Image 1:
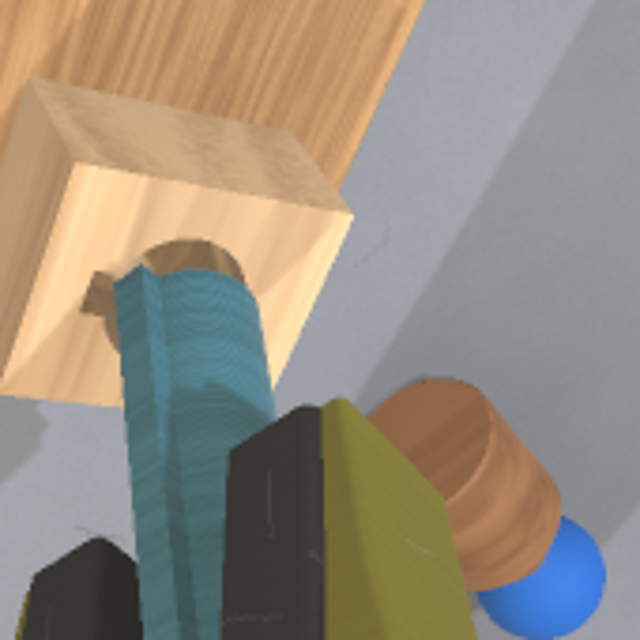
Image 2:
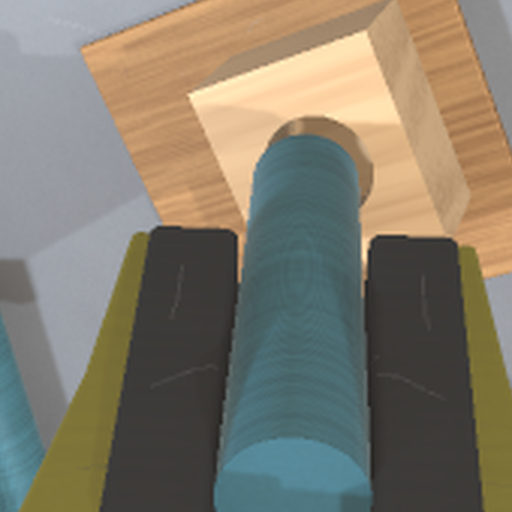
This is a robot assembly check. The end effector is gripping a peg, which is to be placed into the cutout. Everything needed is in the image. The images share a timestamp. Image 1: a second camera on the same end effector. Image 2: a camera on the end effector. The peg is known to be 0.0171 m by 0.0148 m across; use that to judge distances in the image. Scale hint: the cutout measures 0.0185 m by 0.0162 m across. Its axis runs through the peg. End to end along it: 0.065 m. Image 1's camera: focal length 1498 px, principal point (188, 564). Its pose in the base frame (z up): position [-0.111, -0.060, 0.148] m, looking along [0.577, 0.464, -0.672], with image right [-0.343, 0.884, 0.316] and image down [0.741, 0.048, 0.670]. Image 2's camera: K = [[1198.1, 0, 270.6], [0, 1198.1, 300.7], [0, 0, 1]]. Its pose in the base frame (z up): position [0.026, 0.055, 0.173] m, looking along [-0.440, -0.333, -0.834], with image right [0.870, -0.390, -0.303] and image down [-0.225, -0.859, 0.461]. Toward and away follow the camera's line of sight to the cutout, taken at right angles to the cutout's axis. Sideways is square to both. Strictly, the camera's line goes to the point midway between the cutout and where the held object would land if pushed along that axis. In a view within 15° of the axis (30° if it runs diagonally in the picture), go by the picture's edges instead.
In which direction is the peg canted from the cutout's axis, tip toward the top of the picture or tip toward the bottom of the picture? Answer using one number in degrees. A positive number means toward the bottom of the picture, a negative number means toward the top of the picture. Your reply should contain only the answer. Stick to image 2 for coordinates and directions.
-4

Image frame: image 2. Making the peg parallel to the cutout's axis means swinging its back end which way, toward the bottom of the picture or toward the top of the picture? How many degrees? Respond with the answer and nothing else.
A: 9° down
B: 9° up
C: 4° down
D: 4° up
D

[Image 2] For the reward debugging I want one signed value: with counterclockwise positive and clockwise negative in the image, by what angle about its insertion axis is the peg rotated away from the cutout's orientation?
-26°

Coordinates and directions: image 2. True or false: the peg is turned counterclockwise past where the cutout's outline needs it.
False

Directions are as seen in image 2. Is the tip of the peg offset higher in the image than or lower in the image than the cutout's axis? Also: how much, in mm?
0.2 mm lower

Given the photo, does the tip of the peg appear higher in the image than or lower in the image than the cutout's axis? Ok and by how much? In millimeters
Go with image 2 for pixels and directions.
0.2 mm lower

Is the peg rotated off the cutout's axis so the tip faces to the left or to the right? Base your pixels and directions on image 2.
left
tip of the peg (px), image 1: (190, 322)
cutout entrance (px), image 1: (175, 304)
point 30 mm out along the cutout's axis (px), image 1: (274, 481)
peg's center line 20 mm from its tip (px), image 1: (208, 465)
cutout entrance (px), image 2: (318, 170)
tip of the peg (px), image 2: (305, 182)
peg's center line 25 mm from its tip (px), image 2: (301, 276)
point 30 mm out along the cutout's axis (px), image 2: (251, 262)
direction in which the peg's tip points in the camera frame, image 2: [0.04, -0.54, 0.84]
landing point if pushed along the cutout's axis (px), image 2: (314, 171)
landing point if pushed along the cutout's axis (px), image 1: (177, 299)
